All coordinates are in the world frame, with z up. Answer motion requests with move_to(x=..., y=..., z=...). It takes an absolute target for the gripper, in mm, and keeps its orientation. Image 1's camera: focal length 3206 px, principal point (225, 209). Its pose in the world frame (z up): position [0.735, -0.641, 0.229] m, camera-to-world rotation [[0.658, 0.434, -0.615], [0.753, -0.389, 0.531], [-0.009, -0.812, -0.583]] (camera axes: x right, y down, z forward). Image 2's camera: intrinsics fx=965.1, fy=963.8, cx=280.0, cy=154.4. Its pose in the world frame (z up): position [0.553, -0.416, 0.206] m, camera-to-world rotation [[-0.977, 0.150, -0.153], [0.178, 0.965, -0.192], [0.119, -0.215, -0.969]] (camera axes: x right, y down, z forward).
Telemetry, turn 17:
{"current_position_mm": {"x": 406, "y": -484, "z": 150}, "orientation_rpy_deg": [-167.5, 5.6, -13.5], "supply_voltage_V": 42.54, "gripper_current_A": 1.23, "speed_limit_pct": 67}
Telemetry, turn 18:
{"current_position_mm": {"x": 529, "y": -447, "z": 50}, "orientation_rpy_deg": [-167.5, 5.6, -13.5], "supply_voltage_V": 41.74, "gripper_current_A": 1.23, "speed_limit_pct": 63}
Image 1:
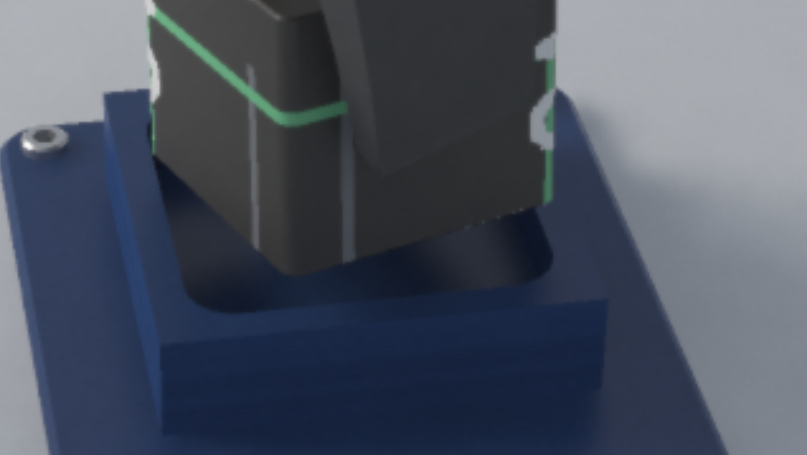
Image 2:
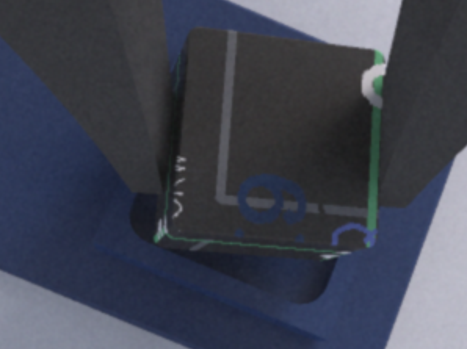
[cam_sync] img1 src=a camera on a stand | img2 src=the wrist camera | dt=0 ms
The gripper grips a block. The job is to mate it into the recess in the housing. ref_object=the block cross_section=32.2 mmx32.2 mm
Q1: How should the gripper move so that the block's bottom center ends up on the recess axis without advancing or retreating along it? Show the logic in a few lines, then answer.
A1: Now at {"x": 529, "y": -447, "z": 50}
Move by {"x": -2, "y": 1, "z": 0}
x: 529 - 2 = 527
y: -447 + 1 = -446
z: 50 + 0 = 50
So: move_to(x=527, y=-446, z=50)
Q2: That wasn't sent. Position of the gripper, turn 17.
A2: {"x": 406, "y": -484, "z": 150}
